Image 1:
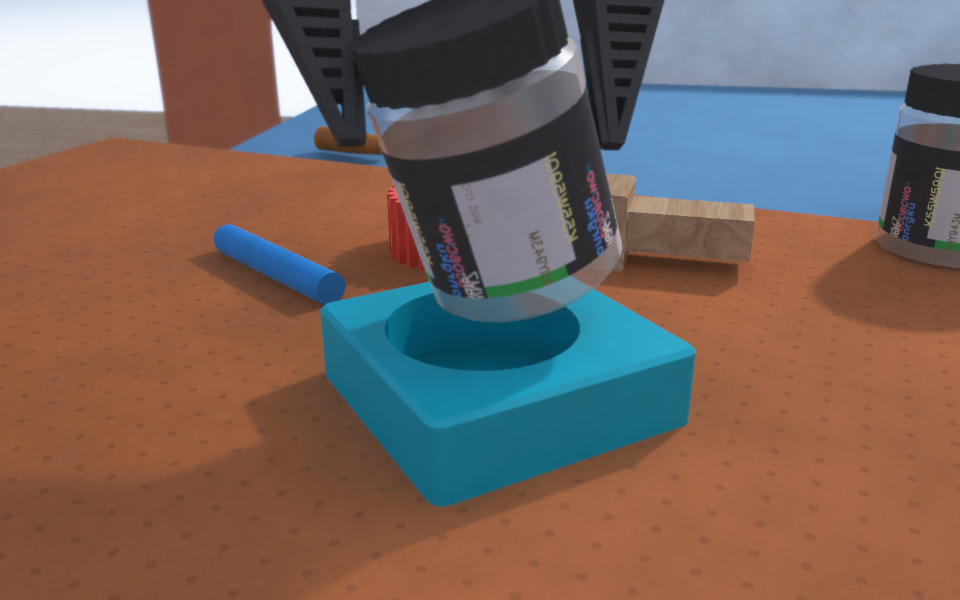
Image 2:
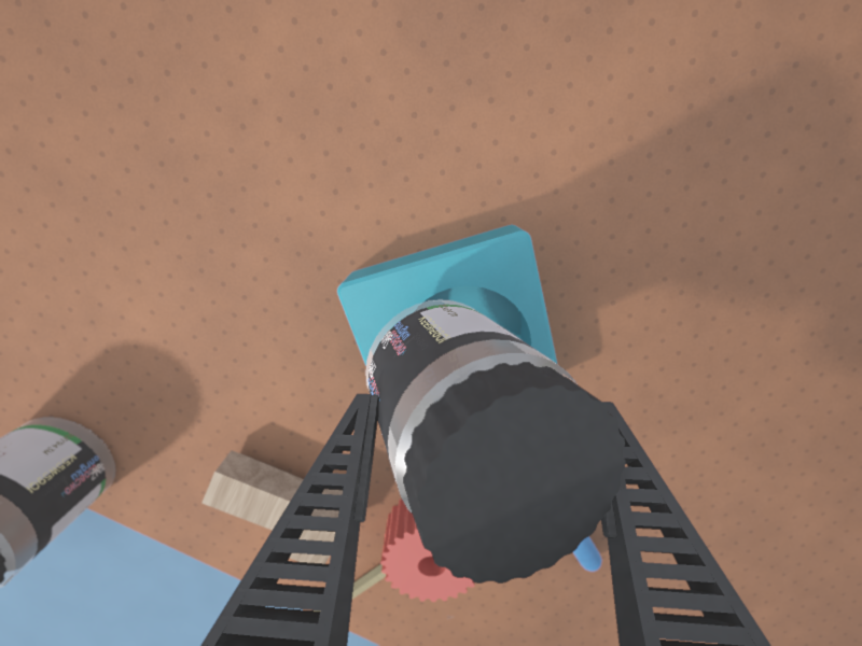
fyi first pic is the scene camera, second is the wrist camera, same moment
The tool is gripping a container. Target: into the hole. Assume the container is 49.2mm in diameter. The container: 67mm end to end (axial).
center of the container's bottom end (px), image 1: (528, 271)
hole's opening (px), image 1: (482, 324)
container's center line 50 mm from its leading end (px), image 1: (472, 85)
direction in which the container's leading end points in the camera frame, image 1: [0.28, 0.83, 0.48]
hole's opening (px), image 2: (466, 349)
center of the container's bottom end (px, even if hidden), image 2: (434, 365)
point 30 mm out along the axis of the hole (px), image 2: (472, 387)
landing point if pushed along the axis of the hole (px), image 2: (434, 350)
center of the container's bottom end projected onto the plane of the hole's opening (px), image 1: (527, 319)
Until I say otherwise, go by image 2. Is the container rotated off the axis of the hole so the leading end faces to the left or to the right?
left
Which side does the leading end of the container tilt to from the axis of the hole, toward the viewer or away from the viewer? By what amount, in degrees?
away, 2°
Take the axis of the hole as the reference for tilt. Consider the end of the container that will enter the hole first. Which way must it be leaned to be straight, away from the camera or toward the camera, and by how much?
Toward the camera, 2°
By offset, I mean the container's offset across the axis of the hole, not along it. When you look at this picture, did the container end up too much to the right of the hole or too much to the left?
left
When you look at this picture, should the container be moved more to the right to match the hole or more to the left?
right
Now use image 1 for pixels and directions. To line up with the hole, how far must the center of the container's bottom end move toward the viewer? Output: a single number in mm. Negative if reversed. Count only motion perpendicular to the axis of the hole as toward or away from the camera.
3.6
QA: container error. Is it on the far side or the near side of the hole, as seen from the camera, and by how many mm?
Far side, 3.6 mm
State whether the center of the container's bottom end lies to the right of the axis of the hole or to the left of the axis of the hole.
right
